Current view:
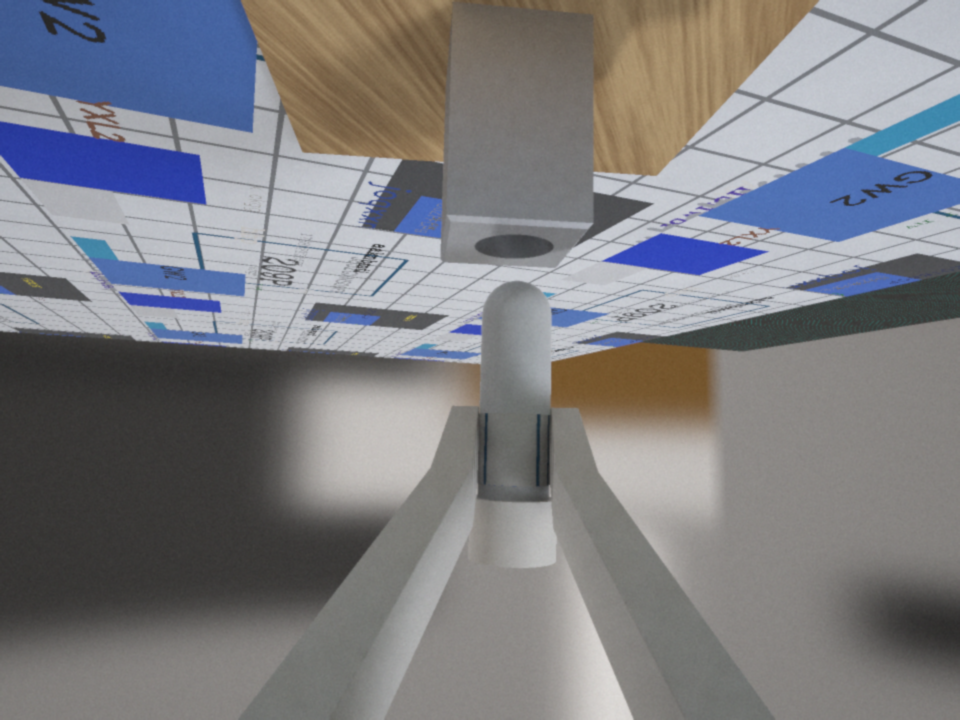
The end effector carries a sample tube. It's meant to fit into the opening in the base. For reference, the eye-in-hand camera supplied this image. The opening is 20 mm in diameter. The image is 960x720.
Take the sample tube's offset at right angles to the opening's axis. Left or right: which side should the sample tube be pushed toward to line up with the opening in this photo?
left
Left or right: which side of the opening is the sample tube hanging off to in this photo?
right
